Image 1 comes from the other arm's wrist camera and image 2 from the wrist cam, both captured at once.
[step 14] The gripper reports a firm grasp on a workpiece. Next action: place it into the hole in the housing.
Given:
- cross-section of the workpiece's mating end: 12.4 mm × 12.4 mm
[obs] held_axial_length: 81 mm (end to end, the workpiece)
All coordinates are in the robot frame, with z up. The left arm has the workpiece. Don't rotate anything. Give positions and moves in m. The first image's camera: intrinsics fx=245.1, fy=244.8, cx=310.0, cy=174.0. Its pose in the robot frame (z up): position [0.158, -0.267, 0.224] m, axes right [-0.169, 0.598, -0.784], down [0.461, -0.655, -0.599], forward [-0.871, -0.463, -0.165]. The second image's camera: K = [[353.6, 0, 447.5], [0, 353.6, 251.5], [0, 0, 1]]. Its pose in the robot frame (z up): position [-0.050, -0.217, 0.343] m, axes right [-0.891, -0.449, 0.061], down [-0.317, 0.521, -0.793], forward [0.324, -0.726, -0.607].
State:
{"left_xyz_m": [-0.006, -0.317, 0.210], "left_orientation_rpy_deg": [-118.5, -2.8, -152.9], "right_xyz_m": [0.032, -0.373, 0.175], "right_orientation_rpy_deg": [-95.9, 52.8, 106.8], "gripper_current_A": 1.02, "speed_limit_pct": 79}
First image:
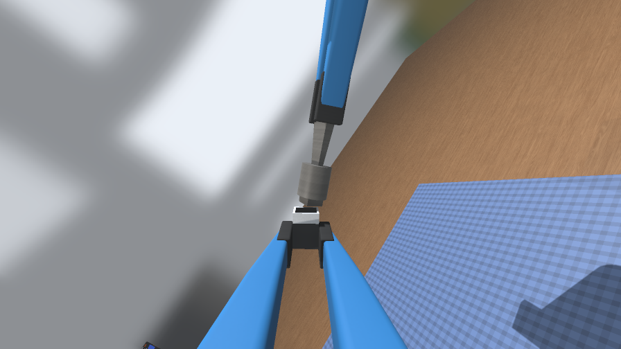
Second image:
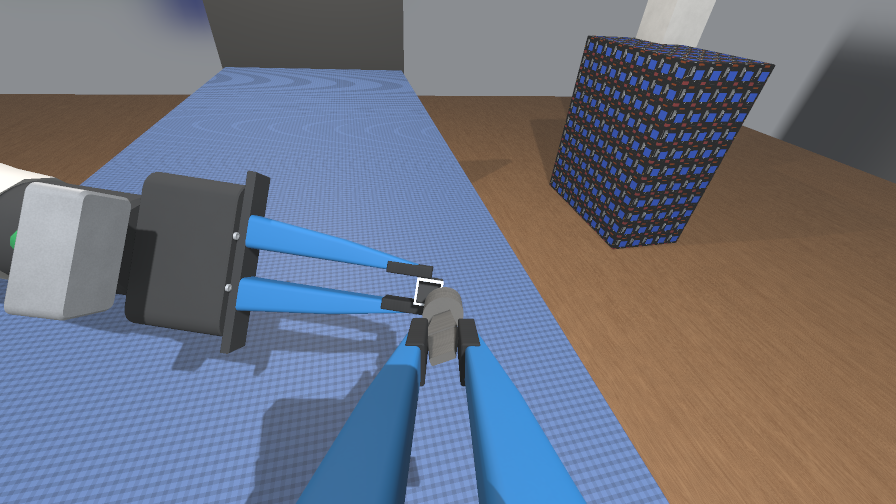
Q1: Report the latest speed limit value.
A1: 79%
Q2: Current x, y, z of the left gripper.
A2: [-0.006, -0.317, 0.210]
